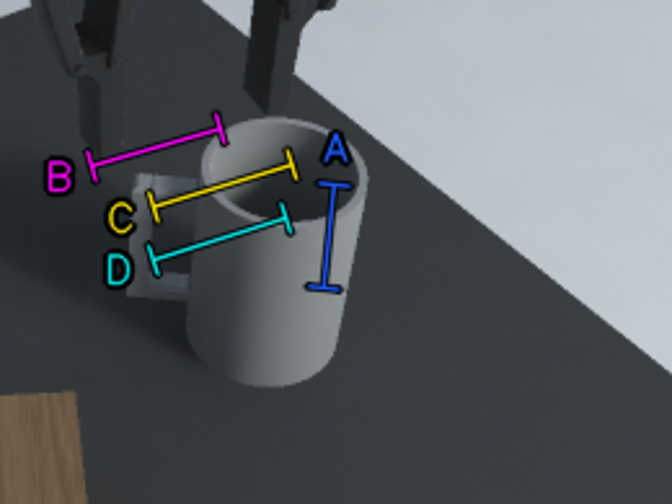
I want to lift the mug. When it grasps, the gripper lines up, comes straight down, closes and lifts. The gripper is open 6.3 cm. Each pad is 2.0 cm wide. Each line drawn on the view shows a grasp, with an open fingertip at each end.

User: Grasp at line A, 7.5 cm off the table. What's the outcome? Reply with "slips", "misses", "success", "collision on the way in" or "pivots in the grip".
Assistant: collision on the way in
